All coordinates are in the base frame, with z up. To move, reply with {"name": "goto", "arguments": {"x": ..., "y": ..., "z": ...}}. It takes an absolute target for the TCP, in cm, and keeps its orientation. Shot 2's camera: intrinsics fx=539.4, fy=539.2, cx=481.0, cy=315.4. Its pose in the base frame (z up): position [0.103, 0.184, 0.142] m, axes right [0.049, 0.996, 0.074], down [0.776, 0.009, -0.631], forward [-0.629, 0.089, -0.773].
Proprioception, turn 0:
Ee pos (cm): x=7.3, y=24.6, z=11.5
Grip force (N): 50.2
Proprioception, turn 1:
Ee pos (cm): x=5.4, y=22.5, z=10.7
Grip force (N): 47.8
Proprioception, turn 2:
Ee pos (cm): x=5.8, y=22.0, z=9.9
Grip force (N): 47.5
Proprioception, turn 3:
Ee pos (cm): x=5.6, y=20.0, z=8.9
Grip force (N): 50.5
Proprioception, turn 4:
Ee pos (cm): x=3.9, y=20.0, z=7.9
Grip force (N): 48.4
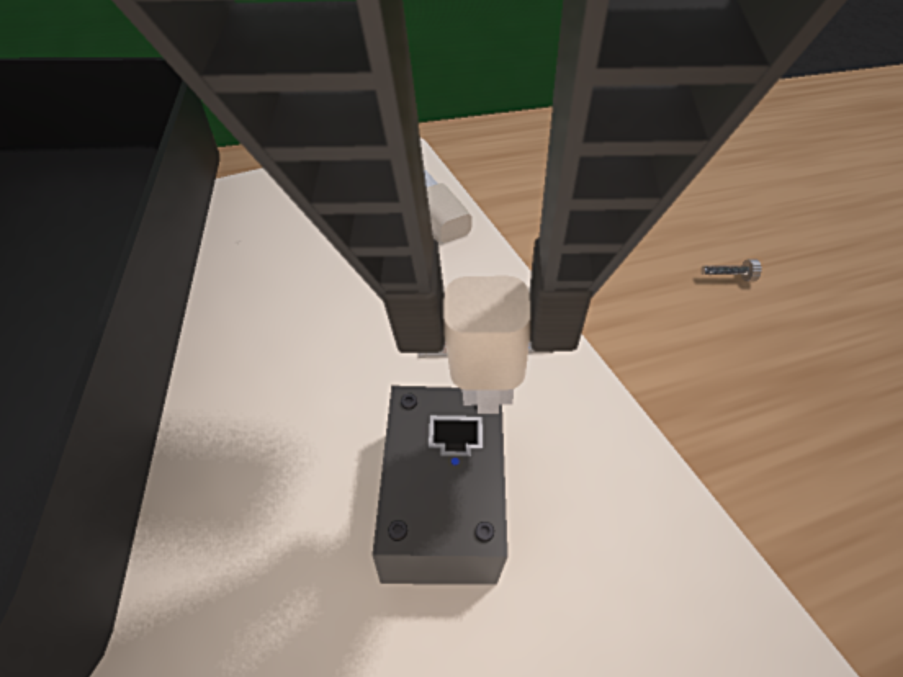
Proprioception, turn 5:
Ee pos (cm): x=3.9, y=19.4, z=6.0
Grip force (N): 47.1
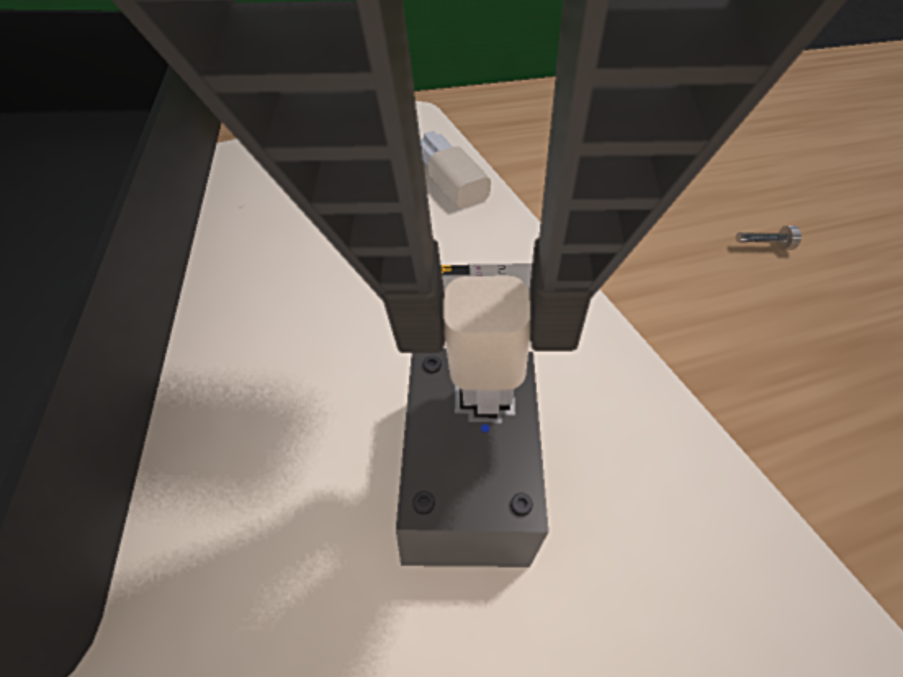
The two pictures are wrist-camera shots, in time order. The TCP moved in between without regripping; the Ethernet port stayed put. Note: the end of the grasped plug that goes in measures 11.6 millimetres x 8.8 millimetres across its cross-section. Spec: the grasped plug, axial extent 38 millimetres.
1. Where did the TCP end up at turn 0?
x=7.3, y=24.6, z=11.5
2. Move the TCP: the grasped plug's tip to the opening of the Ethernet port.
{"name": "goto", "arguments": {"x": 3.9, "y": 19.3, "z": 5.7}}
